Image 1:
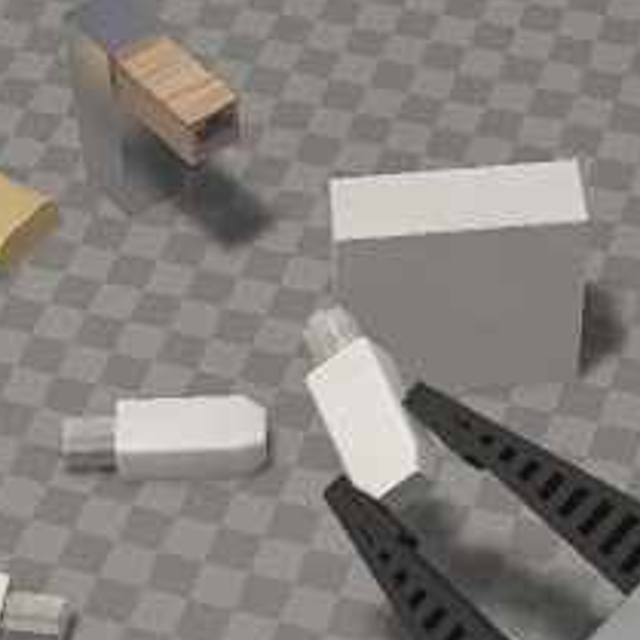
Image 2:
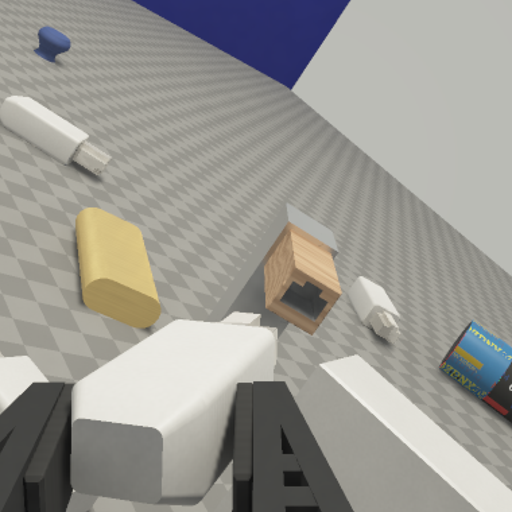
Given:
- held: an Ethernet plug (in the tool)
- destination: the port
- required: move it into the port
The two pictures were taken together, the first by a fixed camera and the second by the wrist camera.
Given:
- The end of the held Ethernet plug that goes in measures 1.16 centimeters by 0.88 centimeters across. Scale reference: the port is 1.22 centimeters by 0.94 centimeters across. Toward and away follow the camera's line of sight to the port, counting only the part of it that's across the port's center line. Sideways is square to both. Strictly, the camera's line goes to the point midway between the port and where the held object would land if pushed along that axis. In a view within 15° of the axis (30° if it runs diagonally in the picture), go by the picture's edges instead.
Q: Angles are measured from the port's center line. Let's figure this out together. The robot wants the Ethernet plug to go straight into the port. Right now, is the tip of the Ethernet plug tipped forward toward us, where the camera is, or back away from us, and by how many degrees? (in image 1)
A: Back away from us, 9 degrees.

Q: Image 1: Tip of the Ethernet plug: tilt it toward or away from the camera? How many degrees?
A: Toward, 9°

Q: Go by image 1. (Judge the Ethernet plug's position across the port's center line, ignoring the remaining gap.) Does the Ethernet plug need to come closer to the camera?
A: No.

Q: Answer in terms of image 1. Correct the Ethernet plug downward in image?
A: No

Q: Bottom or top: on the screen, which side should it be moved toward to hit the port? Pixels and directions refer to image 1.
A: top

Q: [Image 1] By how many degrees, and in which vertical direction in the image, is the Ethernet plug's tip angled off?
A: 17° up

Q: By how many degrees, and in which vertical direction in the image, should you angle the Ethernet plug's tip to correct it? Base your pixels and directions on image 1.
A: 17° down

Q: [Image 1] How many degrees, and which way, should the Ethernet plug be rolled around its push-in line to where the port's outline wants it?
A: 32° clockwise.

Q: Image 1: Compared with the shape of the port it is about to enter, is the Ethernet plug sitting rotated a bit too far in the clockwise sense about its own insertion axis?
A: No

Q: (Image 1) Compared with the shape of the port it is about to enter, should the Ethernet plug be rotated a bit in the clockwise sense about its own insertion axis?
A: Yes
